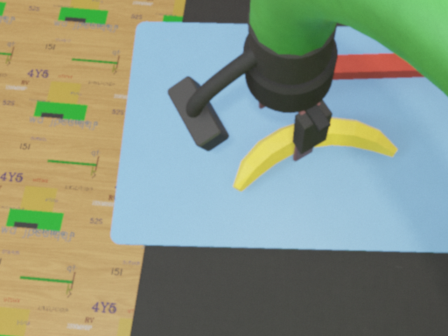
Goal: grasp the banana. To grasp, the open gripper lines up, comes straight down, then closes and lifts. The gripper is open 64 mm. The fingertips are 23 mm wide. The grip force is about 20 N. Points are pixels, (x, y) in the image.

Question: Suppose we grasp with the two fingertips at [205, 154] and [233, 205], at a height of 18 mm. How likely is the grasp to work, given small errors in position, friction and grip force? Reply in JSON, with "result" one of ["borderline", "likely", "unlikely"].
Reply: {"result": "unlikely"}
